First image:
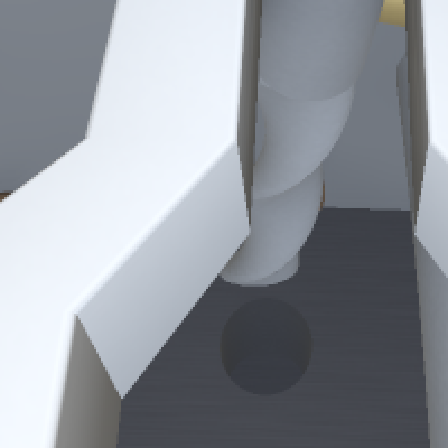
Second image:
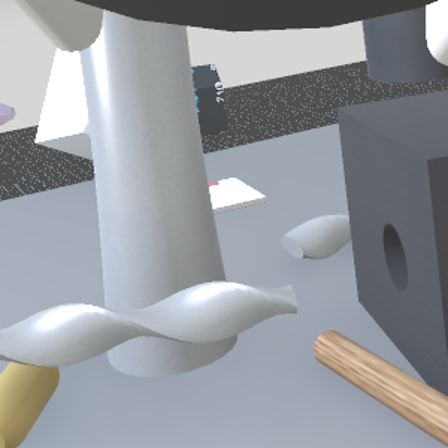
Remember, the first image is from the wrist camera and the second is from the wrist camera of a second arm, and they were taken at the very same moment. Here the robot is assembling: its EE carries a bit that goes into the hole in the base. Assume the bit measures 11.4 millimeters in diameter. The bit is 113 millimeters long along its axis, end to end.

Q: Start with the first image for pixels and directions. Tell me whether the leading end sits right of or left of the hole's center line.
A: left
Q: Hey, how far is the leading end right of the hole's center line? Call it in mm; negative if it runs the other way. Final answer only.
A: -1.0
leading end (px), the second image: (293, 299)
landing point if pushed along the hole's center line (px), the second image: (399, 277)
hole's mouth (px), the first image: (266, 345)
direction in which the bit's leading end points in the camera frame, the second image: [0.99, -0.12, 0.12]
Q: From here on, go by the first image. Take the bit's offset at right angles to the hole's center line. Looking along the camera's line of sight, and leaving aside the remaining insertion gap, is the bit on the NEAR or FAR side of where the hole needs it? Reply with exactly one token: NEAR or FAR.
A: FAR
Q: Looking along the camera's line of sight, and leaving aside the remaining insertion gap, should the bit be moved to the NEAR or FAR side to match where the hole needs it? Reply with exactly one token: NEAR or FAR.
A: NEAR
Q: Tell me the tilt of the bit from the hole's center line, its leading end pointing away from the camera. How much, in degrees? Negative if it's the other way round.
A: 1
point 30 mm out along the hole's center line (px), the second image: (254, 285)
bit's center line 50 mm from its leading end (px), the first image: (294, 108)
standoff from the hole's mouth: 22.7 mm
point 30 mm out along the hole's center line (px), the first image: (265, 278)
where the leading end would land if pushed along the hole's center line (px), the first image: (259, 318)
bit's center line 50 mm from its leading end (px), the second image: (41, 338)
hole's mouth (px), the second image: (395, 257)
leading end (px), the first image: (258, 267)
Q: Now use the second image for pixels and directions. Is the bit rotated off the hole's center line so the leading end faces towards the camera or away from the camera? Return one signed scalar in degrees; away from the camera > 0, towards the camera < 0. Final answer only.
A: -4
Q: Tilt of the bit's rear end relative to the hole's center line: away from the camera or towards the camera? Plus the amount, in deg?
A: away, 4 degrees
